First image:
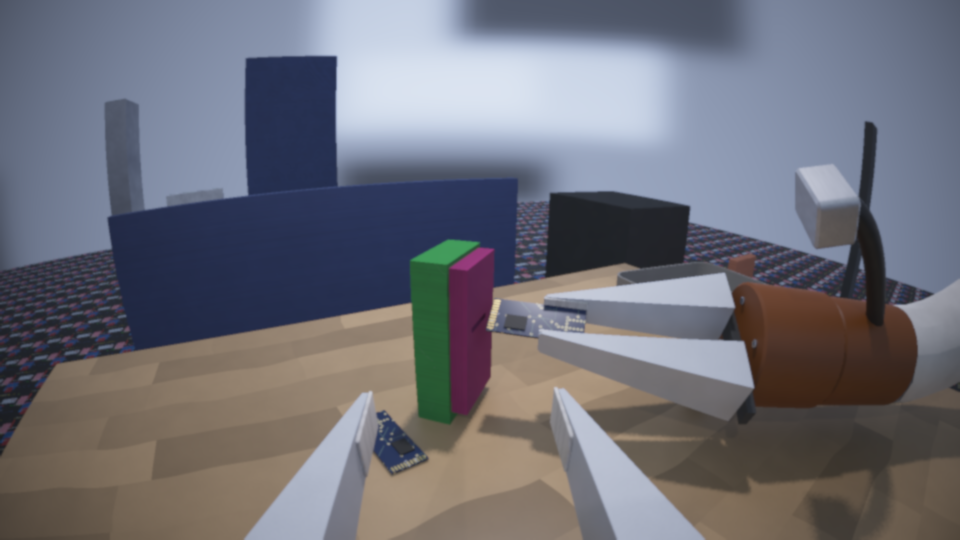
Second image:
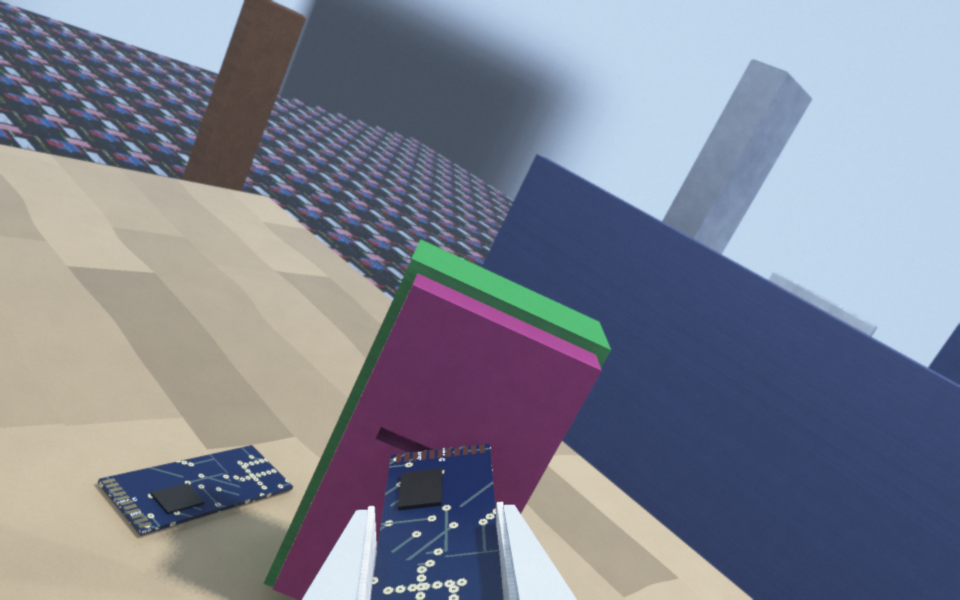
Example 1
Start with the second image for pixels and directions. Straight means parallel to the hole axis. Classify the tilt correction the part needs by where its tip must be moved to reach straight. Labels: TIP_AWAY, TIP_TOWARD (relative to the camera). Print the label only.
TIP_AWAY
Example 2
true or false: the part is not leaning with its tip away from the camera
true
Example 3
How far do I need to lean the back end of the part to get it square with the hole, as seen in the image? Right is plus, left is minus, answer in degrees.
-4°
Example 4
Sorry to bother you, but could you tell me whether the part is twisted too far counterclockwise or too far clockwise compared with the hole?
Counterclockwise
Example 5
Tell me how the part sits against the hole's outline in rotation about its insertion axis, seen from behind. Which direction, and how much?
Counterclockwise, 32 degrees
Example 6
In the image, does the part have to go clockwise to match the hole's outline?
Yes.
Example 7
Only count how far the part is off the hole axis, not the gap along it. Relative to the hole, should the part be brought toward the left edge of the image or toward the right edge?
It should be brought toward the left edge.
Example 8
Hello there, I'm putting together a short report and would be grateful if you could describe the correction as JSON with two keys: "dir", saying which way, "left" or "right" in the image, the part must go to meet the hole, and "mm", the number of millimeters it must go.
{"dir": "left", "mm": 3.6}
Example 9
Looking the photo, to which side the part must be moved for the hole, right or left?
Left
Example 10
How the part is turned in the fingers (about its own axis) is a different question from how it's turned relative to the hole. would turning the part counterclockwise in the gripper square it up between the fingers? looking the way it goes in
no
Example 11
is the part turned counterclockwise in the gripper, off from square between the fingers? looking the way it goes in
yes
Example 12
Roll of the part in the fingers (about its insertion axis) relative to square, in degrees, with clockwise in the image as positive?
-7°
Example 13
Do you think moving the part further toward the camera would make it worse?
Yes
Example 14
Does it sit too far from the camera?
No.
